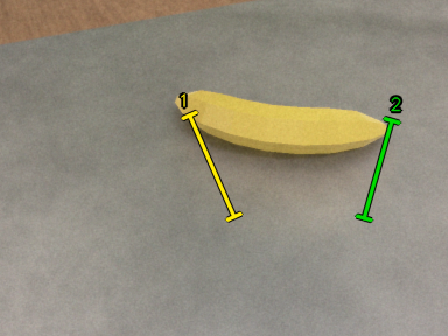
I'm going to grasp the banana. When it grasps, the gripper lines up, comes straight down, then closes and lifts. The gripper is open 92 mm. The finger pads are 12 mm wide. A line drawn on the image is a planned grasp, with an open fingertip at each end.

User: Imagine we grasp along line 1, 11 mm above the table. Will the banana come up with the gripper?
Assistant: No.
